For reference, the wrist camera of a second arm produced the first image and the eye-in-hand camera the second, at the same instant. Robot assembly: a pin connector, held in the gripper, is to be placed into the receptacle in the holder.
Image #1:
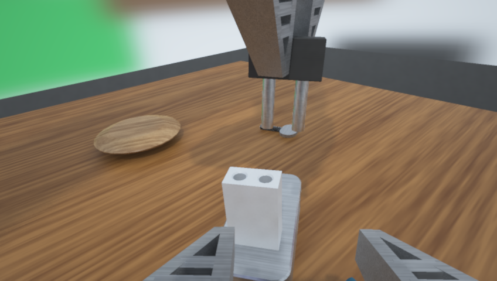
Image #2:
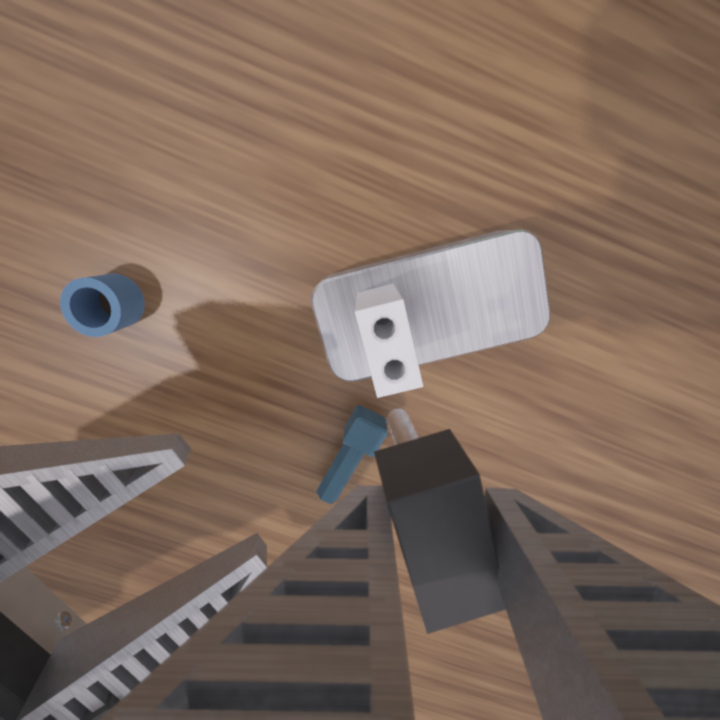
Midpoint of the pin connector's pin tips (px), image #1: (282, 128)
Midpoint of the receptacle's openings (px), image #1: (252, 176)
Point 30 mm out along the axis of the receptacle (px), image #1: (248, 115)
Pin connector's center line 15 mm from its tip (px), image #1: (284, 90)
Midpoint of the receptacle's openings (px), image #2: (389, 350)
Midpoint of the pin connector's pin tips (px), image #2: (404, 442)
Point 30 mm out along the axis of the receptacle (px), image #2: (398, 389)
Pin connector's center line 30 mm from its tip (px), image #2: (444, 541)
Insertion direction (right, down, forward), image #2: [0.00, -0.27, 0.96]
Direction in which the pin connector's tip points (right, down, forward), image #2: [-0.11, -0.30, 0.95]
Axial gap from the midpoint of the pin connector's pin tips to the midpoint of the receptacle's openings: 26 mm
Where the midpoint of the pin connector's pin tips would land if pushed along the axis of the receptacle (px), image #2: (395, 397)
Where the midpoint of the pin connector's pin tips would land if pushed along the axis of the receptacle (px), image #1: (282, 181)

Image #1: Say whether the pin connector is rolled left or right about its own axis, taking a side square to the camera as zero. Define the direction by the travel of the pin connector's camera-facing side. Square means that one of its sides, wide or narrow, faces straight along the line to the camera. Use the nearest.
Left

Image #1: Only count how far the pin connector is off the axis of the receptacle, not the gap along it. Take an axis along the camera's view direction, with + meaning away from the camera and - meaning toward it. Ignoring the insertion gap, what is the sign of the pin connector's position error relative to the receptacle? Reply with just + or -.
-

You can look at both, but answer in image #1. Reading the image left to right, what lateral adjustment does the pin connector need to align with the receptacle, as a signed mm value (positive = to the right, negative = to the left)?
-13 mm

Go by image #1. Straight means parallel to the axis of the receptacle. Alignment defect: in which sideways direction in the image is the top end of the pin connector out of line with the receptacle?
Right

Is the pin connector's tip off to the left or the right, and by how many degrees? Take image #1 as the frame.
The left, 4.2°

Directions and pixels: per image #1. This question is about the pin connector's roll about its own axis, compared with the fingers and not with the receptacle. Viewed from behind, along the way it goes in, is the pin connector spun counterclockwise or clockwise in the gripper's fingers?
counterclockwise

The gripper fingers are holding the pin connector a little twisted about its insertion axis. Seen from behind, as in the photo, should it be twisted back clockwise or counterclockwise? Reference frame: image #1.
Clockwise

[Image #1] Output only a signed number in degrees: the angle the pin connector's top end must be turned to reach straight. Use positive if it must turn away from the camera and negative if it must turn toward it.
-5.1

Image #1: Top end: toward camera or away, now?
away
